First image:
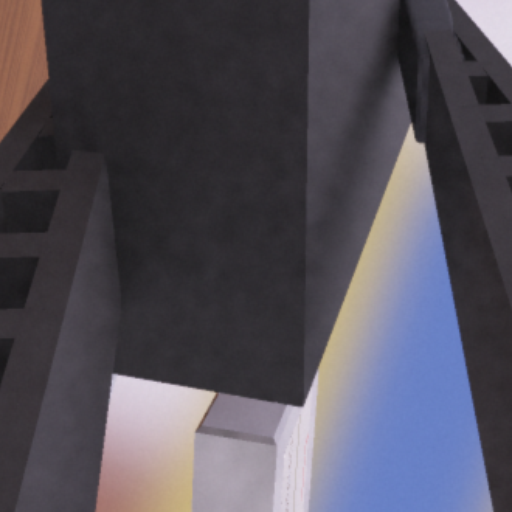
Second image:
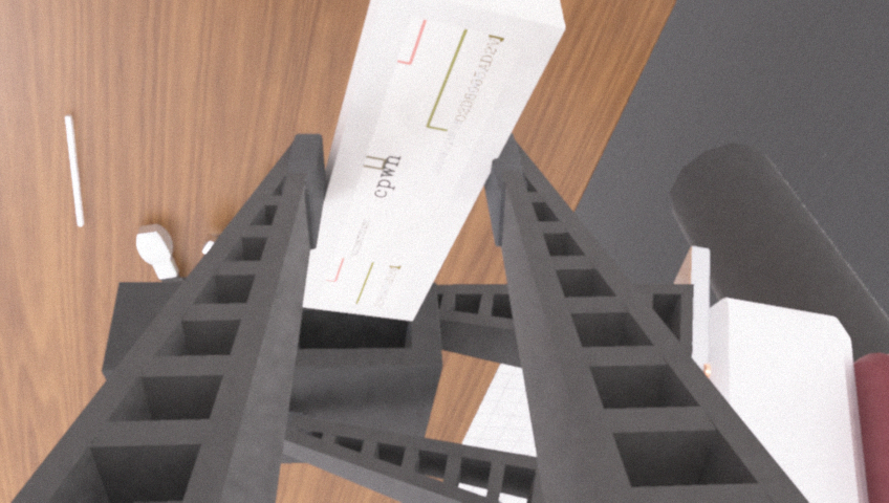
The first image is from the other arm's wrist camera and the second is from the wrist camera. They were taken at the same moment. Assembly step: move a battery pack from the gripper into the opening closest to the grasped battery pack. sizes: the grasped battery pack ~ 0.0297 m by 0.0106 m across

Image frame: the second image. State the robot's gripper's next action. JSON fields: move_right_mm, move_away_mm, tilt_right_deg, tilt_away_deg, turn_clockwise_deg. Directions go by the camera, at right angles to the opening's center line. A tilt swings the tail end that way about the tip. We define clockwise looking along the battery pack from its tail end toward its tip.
{"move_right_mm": 0.3, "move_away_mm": -0.1, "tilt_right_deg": -10, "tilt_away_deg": -1, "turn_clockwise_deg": -2}
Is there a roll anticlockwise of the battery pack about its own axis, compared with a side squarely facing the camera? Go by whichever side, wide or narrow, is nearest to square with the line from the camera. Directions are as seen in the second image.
yes
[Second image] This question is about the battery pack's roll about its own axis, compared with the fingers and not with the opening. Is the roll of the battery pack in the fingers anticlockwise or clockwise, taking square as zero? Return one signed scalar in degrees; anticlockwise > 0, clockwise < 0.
0
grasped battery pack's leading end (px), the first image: x=263, y=377
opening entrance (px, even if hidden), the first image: x=263, y=278
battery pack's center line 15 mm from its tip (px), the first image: x=257, y=472
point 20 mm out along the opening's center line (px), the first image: x=263, y=399
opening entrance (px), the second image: x=354, y=329
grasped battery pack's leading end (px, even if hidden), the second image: x=355, y=296
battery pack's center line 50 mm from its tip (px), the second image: x=405, y=167
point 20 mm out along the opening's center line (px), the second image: x=356, y=289
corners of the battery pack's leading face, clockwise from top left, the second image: x=300, y=274, x=408, y=289, x=409, y=319, x=297, y=305
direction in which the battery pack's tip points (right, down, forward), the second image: [-0.29, 0.57, 0.77]
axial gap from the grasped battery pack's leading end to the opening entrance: 16.4 mm
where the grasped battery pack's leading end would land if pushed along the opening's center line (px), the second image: x=353, y=328
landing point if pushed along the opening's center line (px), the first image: x=262, y=277
